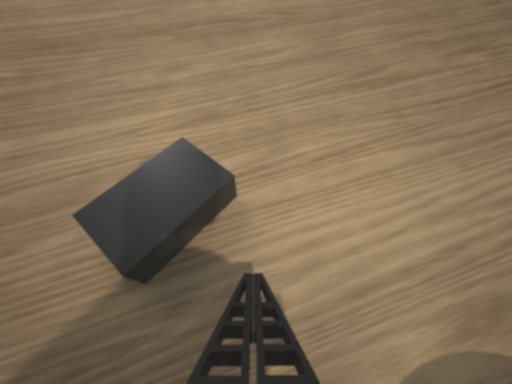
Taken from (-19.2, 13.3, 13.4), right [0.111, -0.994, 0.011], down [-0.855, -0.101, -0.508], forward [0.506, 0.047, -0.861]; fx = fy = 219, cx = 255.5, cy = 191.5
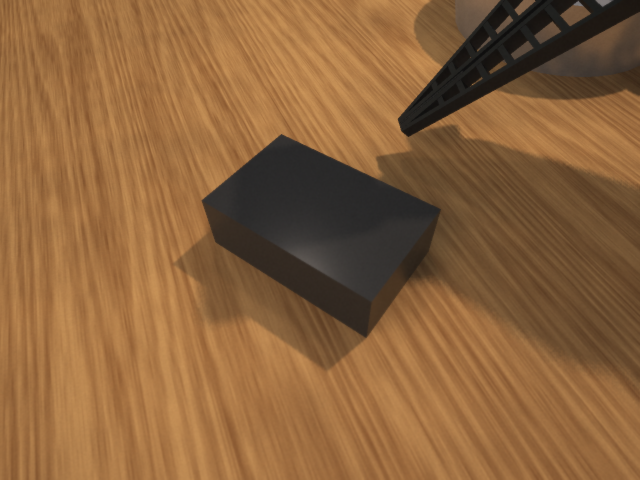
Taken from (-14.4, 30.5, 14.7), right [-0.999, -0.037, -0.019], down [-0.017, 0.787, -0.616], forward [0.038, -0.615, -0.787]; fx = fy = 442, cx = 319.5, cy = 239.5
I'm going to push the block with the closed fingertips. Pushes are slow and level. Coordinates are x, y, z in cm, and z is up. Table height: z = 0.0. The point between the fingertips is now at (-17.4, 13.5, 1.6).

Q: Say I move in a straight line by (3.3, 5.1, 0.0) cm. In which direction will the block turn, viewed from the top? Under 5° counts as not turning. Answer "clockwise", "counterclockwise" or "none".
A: none
